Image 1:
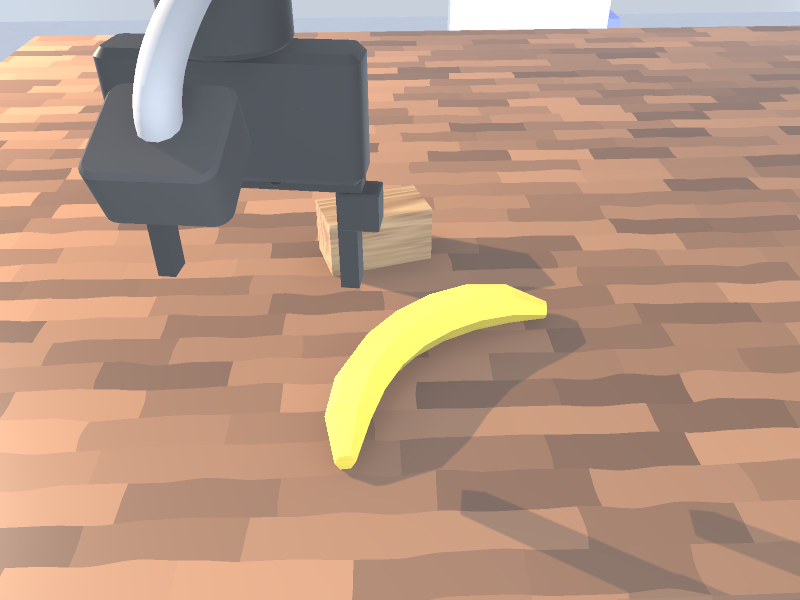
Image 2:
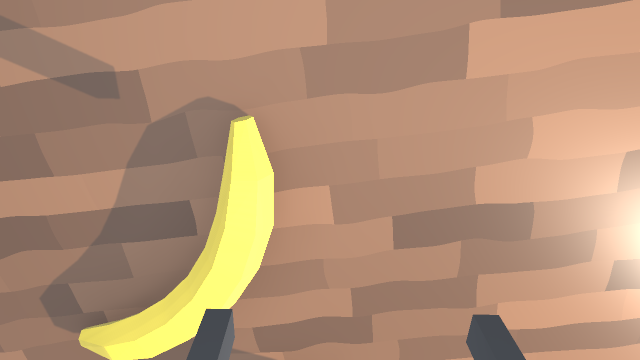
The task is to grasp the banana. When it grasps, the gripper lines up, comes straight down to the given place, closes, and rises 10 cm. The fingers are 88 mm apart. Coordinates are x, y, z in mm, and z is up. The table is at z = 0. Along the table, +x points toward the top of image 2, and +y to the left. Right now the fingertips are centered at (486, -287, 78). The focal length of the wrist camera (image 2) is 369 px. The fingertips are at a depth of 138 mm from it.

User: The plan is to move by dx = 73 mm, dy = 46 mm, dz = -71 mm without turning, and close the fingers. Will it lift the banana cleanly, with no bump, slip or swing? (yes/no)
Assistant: no
